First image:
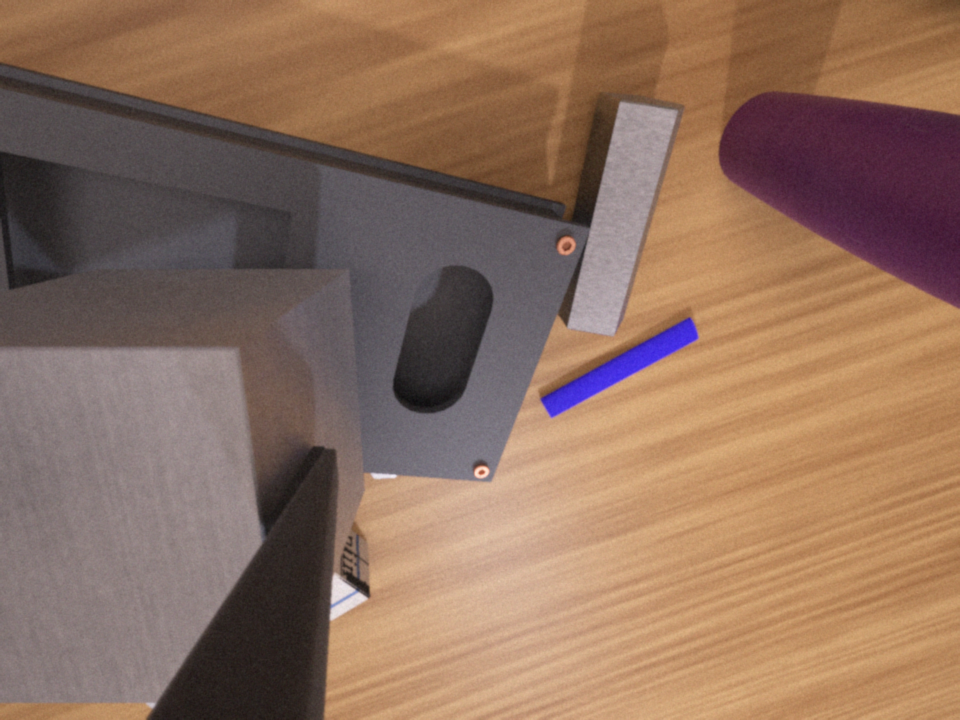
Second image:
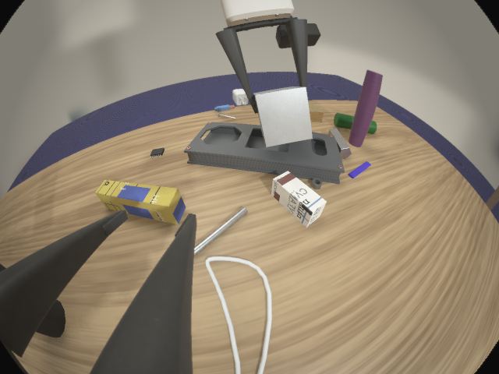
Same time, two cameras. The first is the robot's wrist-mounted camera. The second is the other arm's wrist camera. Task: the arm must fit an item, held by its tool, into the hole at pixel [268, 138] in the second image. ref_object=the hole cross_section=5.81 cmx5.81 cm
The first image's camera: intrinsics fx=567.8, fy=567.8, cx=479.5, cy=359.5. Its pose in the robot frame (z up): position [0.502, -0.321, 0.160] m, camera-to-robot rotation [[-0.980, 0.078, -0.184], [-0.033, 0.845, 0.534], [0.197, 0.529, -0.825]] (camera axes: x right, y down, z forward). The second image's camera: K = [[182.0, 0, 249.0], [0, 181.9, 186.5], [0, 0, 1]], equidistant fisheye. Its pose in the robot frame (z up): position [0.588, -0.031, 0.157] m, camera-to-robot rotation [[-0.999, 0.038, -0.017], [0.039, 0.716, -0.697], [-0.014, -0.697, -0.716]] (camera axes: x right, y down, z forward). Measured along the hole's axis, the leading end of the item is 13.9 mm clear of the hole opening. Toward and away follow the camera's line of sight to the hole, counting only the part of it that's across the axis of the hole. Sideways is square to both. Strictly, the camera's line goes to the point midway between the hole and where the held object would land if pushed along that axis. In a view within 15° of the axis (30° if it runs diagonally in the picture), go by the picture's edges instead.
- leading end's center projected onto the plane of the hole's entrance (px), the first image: [248, 356]
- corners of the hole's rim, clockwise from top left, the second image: [253, 127], [289, 132], [288, 152], [244, 147]
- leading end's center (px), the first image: [240, 386]
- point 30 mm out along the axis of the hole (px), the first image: [109, 368]
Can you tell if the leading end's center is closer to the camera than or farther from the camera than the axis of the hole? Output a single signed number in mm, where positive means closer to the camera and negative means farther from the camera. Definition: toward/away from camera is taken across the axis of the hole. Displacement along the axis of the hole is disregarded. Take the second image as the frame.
13.3
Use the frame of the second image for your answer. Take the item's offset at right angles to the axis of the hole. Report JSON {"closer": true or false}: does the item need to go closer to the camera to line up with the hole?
{"closer": false}
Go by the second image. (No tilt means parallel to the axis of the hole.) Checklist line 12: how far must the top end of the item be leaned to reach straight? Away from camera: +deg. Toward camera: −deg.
-12°
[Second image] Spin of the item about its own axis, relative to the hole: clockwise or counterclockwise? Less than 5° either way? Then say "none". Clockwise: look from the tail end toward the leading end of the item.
counterclockwise
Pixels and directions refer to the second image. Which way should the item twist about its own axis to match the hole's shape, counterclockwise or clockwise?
clockwise
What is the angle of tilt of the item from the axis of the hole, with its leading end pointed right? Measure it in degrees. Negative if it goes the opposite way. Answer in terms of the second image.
14
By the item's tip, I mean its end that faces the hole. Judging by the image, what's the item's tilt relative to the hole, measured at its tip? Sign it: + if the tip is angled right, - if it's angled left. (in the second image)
14°
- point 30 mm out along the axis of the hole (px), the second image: [269, 120]
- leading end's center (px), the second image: [285, 136]
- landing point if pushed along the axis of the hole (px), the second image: [284, 145]
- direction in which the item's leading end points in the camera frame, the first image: [0.00, -0.31, 0.95]
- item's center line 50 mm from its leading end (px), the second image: [278, 99]
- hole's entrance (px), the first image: [151, 301]
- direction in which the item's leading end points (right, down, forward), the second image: [0.22, 0.83, 0.51]
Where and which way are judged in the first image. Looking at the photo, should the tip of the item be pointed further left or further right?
It should be pointed further left.
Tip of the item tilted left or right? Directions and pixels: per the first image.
Right
